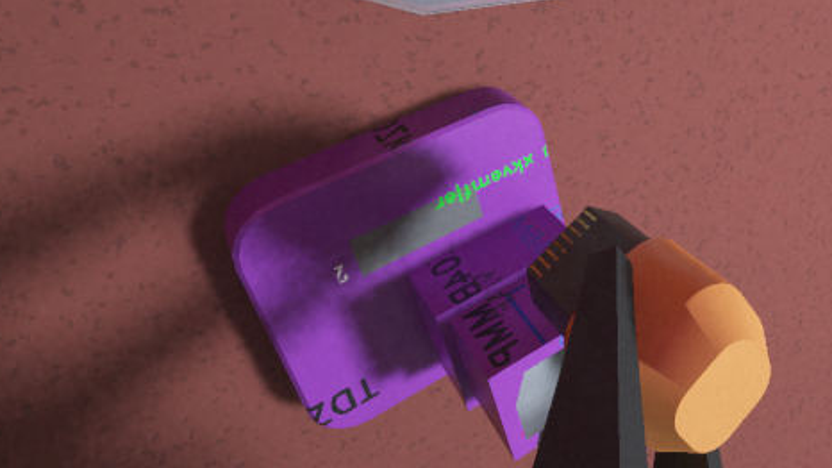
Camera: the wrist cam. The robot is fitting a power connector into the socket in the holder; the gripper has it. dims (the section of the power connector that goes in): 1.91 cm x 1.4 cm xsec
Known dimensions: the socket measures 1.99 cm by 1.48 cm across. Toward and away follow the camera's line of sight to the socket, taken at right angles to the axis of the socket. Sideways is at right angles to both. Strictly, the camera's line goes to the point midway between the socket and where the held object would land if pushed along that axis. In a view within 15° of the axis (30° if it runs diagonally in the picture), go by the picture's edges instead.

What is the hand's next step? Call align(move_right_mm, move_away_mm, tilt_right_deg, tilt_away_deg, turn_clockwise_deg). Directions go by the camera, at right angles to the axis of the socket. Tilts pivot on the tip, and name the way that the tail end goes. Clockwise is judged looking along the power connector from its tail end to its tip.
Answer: align(-14.0, 22.9, -1, 2, 22)

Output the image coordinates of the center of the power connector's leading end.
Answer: [579, 260]

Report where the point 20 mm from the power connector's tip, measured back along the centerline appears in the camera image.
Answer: [650, 327]

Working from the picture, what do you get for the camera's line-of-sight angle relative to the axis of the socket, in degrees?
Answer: 51

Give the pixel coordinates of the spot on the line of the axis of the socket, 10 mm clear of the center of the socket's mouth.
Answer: [597, 417]

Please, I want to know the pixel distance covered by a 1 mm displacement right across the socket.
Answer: 6.0

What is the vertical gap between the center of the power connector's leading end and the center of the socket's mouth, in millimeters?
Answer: 3.4

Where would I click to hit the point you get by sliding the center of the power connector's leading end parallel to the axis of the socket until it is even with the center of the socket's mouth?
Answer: [568, 250]
